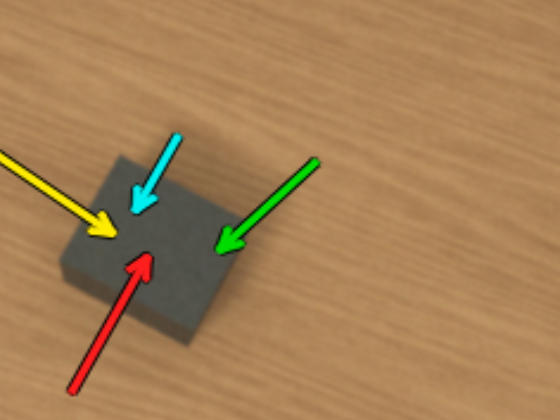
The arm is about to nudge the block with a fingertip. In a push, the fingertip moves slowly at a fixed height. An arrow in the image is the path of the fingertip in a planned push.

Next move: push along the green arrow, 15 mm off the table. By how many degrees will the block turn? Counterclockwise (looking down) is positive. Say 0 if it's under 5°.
-10
